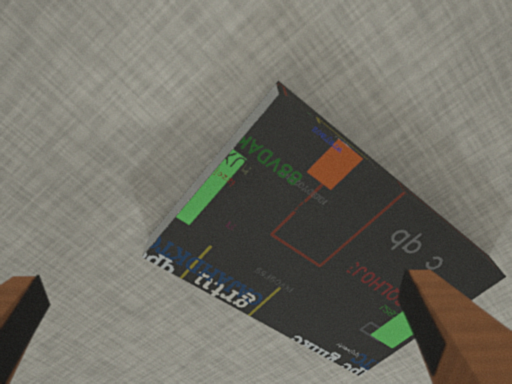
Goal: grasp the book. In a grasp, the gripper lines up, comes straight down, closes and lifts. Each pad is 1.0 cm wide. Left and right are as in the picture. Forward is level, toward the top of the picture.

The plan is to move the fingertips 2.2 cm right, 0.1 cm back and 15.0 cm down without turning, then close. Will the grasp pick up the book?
No.
